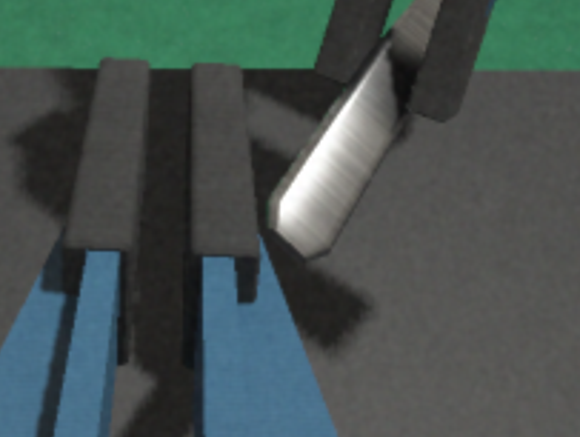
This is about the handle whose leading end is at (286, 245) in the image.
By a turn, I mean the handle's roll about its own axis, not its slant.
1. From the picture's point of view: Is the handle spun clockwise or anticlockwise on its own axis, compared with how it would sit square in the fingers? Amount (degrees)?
clockwise, 29°
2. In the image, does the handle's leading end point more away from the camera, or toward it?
toward
